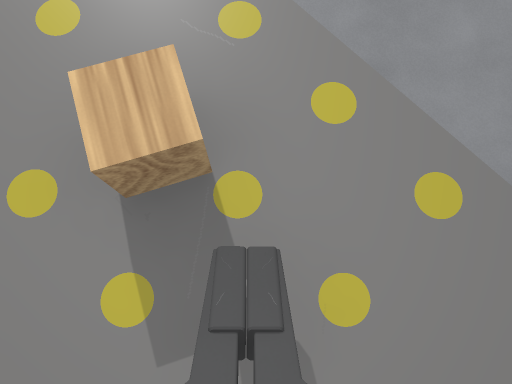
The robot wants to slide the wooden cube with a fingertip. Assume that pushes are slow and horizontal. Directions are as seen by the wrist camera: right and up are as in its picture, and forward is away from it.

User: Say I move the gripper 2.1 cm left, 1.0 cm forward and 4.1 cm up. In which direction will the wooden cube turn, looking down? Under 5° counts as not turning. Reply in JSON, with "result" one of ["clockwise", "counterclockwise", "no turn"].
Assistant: {"result": "counterclockwise"}
